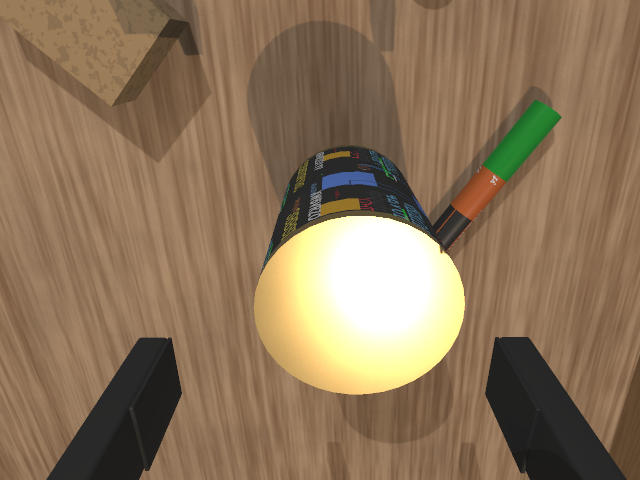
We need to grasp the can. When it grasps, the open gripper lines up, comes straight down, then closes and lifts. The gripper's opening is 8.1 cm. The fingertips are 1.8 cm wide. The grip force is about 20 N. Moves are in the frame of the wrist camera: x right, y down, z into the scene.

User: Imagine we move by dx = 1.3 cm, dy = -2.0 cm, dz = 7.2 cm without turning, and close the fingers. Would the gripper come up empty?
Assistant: No

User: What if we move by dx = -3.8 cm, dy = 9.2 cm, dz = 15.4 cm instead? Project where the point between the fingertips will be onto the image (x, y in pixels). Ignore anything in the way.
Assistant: [262, 443]

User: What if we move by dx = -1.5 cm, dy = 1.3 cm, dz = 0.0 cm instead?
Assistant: [273, 415]

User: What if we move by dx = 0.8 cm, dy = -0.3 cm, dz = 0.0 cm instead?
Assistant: [362, 355]

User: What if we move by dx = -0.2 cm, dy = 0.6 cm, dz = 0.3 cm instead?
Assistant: [325, 383]
